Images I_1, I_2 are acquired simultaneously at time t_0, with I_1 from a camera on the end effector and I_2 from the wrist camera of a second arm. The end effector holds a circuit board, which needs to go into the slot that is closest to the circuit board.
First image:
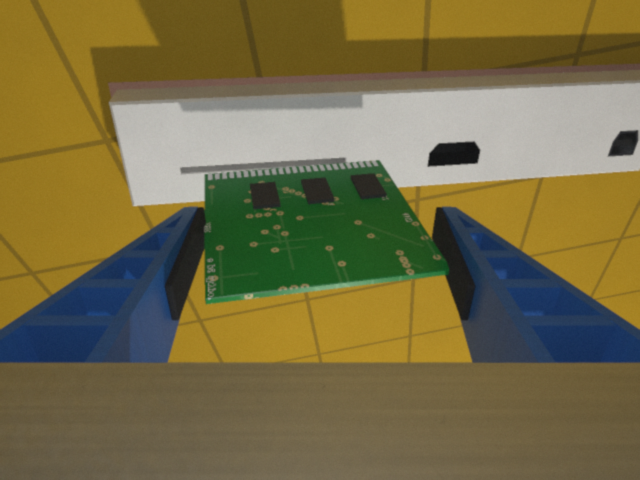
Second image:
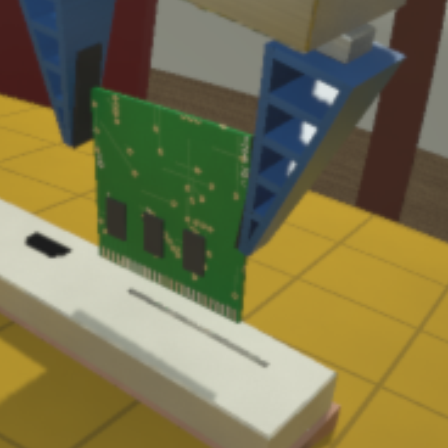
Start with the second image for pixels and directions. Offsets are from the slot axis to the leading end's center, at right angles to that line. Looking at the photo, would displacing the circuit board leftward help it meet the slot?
No
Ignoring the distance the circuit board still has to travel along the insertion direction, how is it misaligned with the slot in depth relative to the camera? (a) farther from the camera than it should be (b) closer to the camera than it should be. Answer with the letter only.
a
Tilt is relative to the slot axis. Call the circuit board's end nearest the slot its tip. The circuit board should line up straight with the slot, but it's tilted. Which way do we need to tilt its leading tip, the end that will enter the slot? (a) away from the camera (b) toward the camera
a
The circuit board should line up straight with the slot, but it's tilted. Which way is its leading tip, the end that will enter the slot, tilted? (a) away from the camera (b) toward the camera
b
